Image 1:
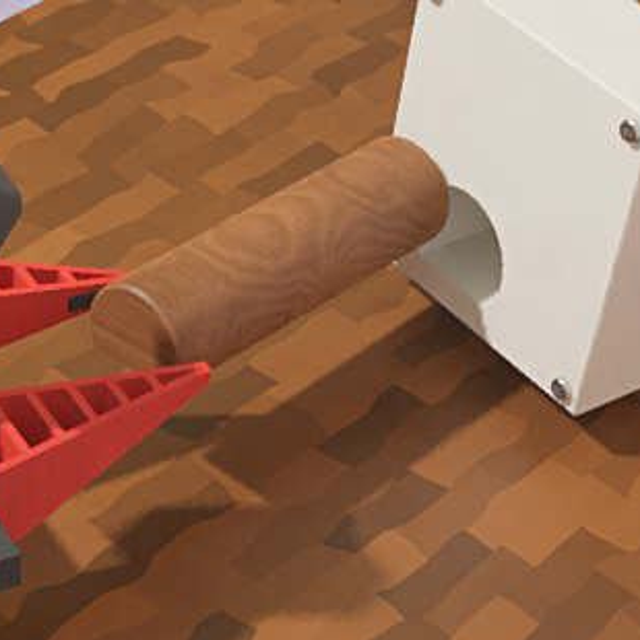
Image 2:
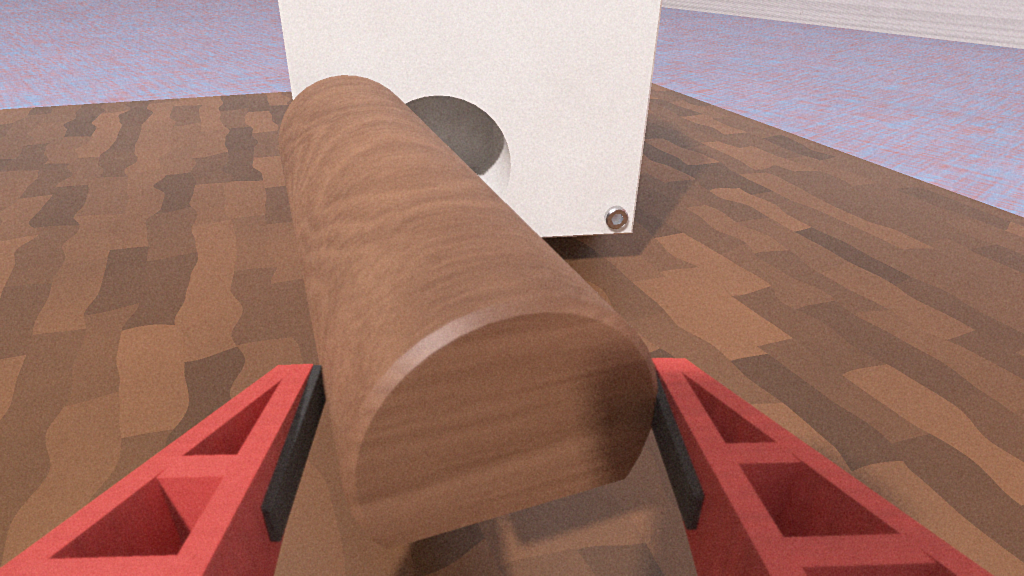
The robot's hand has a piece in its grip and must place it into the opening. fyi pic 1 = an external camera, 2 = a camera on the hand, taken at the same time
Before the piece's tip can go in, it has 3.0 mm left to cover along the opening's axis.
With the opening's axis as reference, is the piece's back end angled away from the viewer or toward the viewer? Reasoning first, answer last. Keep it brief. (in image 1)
If it were straight, the piece would be seen about 54° from end-on
It's seen about 45° from end-on
Its back end leans 54 - 45 = 9° toward the viewer, so its tip points away from the viewer
Final answer: Toward

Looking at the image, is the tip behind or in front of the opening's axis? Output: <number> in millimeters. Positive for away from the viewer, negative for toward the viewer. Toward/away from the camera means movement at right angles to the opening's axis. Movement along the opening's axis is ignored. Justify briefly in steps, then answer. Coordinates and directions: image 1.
Image 1: tip at (405, 189), opening at (458, 248)
Image 2: tip at (350, 144), opening at (440, 168)
Let g be the gap along the axis, d the offset away from image 1's camera, and s the offset downward in image 1
s ≈ -19.3 mm
In image 1 it looks 7.6 mm out along the axis: 0.8 g + 0.6 d + 0.01 s = 7.6
In image 2 it looks -18.7 mm across the axis (right is positive): -0.81 d + 0.59 s = -18.7
Solving: g = 3.0 mm, d = 9.0 mm
Final answer: 9.0

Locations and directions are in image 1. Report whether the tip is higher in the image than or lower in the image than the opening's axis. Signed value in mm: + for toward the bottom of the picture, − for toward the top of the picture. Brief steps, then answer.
Tip at (405, 189), opening at (458, 248)
Gap along the axis ≈ 3.0 mm
Pushed straight in, it lands at (413, 185)
Its miss has a component of 74.0 px toward the top of the picture
Scale that way ≈ 3.83 px/mm
Offset = 74.0 / 3.83 = 19.3 mm
Final answer: -19.3
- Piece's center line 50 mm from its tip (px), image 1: (279, 260)
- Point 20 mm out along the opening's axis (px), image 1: (398, 270)
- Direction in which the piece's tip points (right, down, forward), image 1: [0.71, -0.44, 0.55]
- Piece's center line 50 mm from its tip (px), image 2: (395, 228)
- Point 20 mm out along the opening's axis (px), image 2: (446, 199)
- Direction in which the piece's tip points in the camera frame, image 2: [-0.35, -0.46, 0.82]
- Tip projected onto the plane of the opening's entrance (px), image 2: (350, 140)
